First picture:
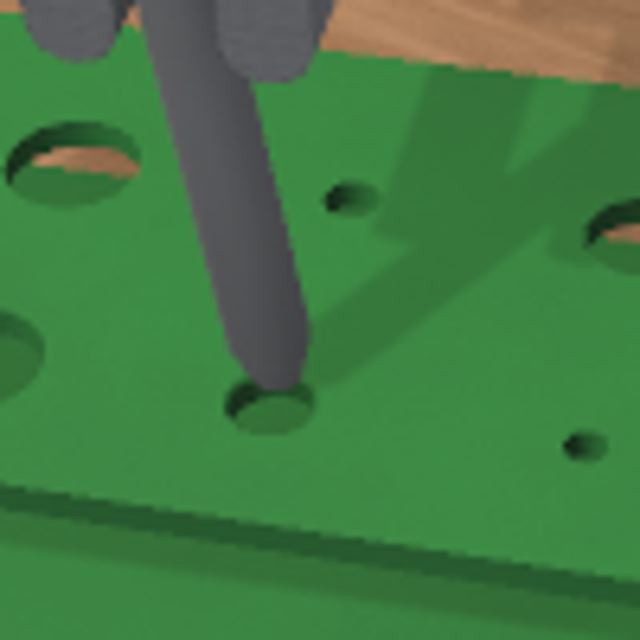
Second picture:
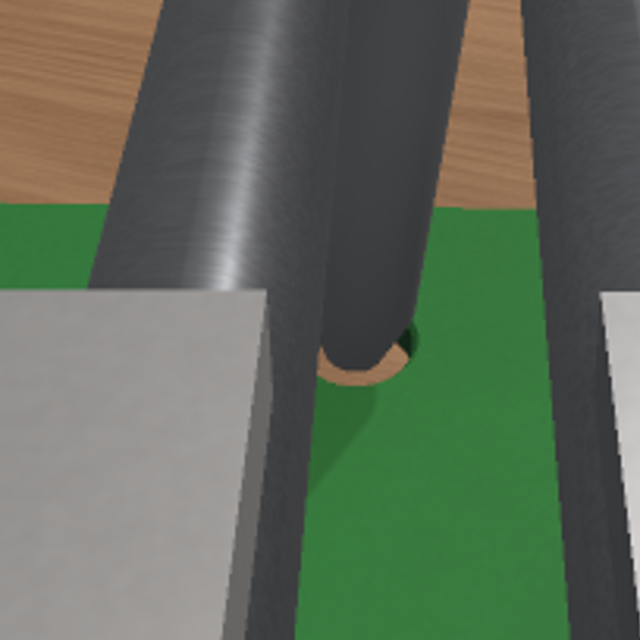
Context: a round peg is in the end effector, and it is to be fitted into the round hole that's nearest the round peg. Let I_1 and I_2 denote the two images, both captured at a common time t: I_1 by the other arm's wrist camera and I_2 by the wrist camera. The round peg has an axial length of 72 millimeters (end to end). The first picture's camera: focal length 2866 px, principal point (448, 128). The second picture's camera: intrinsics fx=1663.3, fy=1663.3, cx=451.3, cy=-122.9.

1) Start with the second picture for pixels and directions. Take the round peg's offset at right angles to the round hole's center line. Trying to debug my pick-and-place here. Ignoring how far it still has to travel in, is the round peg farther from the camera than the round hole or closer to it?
Closer
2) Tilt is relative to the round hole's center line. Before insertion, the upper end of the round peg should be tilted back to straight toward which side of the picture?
Left
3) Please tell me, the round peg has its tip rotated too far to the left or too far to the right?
Too far to the left.
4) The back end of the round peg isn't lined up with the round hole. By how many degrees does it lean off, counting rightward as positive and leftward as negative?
+8°
